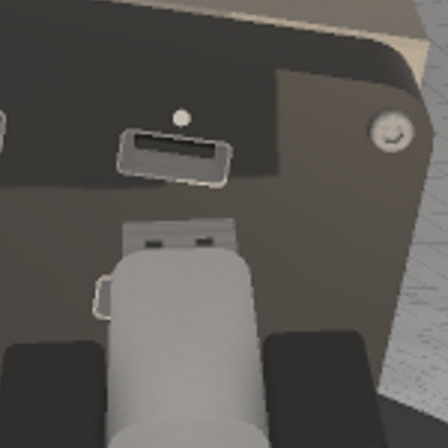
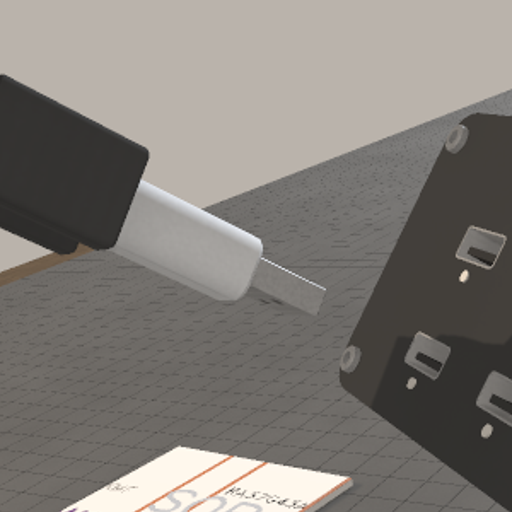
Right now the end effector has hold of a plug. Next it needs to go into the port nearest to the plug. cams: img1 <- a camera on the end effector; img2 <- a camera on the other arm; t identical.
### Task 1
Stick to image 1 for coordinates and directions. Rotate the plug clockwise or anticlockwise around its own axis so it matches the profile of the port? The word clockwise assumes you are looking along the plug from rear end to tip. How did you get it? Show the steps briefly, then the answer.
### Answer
Across its tip, its midline runs from (123, 240) to (234, 236)
Matched to the port, that would run from (124, 230) to (233, 246)
So it's rolled about 11° anticlockwise
Answer: clockwise
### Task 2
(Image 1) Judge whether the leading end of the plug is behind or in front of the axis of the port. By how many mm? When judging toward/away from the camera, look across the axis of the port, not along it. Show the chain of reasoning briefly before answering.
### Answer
Image 1: tip at (179, 238), port at (174, 158)
Image 2: tip at (307, 303), port at (426, 355)
Let g be the gap along the axis, d the offset away from image 1's camera, and s the offset to the right in image 1
s ≈ 0.2 mm
In image 1 it looks 8.7 mm out along the axis: 0.4 g + 0.92 d = 8.7
In image 2 it looks 20.6 mm out along the axis: 0.88 g + 0.08 d + 0.47 s = 20.6
Solving: g = 23.4 mm, d = -0.7 mm
Answer: in front, 0.7 mm
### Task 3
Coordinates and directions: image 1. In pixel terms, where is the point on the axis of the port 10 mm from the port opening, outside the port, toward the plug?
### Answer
(175, 193)
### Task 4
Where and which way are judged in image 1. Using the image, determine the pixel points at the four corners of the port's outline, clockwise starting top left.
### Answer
(125, 131), (229, 146), (222, 184), (118, 170)
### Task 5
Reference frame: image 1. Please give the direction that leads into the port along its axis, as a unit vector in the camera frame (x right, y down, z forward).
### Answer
[-0.02, -0.36, 0.93]
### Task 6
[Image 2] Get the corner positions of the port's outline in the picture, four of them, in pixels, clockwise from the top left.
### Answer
(418, 332), (450, 349), (436, 378), (404, 359)
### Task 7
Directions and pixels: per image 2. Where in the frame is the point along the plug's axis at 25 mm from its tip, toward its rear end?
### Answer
(162, 233)
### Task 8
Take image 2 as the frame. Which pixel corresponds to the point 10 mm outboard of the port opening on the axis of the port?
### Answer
(378, 331)
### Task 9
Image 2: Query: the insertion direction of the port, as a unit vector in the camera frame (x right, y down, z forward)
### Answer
[0.81, 0.31, 0.50]
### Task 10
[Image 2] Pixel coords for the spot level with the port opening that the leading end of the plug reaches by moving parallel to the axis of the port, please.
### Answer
(424, 359)
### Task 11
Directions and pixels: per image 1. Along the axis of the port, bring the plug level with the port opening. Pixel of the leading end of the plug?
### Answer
(175, 151)
